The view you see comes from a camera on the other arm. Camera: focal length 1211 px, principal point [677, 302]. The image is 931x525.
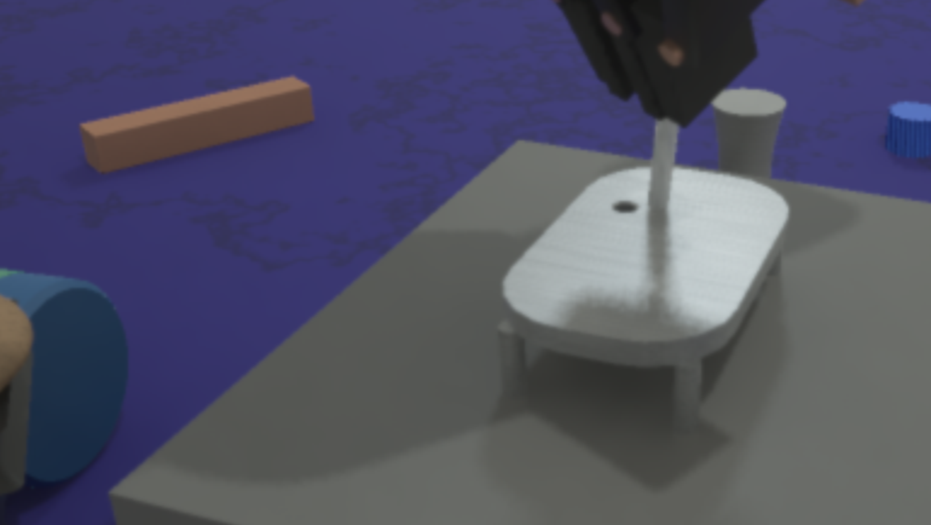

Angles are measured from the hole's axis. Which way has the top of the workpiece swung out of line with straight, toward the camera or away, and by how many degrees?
Toward the camera, 5.9°

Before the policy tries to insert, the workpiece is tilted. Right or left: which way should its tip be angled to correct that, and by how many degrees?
Right, 4.6 degrees

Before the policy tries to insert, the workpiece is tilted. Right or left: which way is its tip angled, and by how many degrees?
Left, 4.6 degrees

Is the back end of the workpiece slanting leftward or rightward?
It slants rightward.

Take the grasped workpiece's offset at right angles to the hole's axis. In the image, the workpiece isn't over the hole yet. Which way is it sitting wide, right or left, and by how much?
Right, 7.2 mm
